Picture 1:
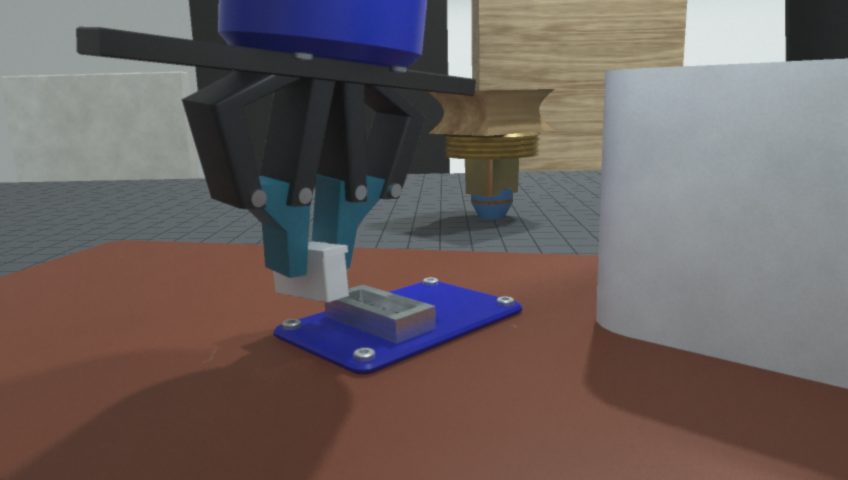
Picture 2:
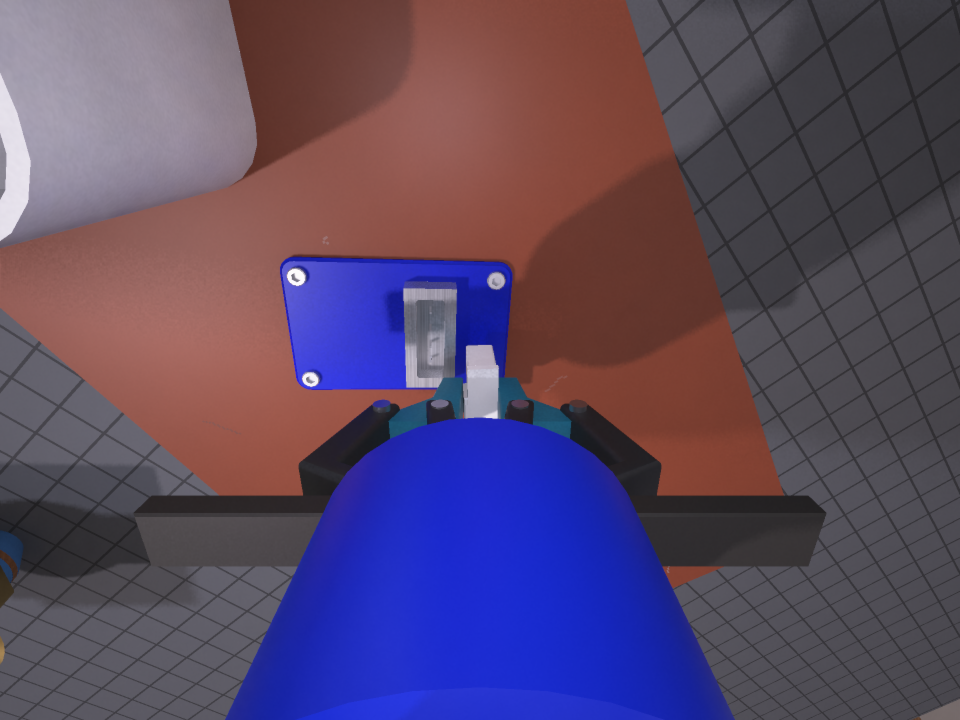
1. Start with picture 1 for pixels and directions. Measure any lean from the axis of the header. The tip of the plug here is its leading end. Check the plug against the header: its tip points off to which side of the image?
Right
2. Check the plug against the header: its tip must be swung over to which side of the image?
Left
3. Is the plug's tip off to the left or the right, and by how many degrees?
The right, 3°
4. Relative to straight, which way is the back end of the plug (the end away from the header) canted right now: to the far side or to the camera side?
Far side
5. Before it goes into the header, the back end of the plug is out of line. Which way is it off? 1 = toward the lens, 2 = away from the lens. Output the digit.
2
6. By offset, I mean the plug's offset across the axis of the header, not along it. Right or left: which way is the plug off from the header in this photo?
It's off to the left.
